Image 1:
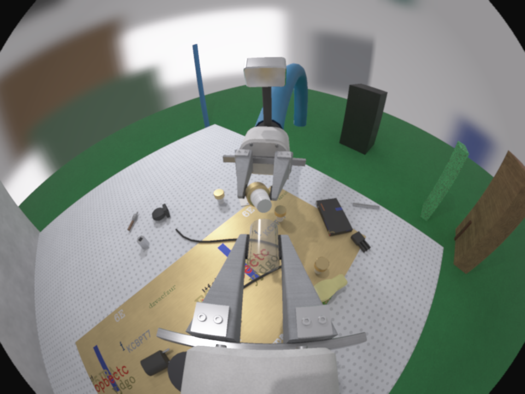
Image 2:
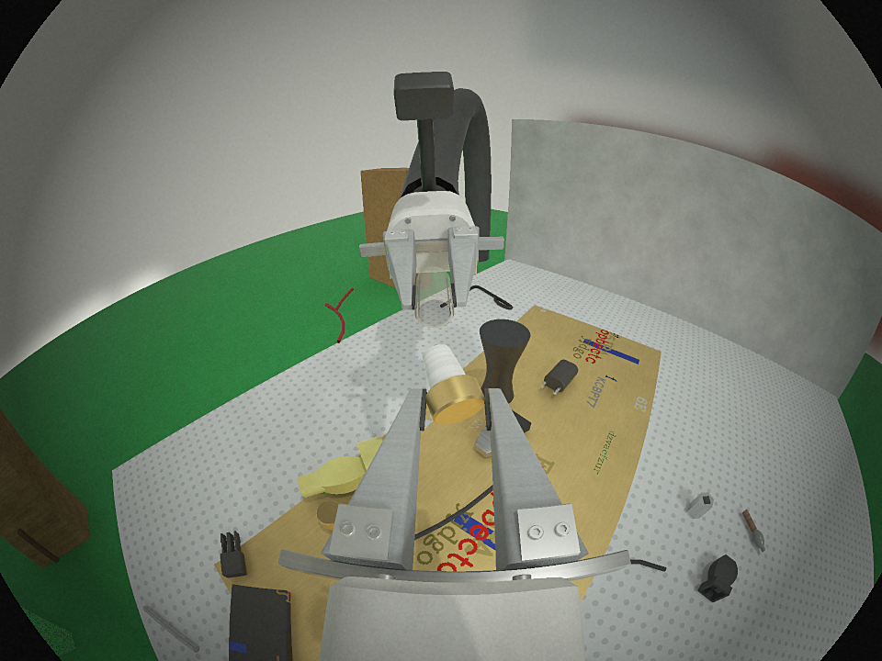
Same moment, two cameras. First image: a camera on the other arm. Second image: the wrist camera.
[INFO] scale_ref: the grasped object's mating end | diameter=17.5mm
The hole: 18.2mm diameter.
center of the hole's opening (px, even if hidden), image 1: [264, 228]
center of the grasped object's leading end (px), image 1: [264, 206]
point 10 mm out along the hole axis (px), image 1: [264, 219]
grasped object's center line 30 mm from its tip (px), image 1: [256, 193]
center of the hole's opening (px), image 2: [434, 313]
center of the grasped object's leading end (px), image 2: [436, 353]
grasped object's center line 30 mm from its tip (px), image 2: [458, 407]
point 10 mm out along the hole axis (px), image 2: [435, 324]
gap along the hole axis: 29.7 mm
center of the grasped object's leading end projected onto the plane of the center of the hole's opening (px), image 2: [434, 316]
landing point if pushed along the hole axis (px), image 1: [264, 230]

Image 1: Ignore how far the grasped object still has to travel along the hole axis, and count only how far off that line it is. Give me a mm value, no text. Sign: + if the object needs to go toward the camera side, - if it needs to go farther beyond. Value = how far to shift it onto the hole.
1.9

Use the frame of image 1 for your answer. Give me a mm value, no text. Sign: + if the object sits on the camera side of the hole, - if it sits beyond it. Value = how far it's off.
-1.9

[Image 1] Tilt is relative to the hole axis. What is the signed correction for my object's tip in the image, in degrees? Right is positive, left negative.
-16°

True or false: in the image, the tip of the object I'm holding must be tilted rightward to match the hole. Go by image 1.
False

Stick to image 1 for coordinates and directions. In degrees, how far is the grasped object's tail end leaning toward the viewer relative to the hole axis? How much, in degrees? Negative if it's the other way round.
-12

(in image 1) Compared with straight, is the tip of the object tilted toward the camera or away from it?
The tip is tilted 12° toward the camera.
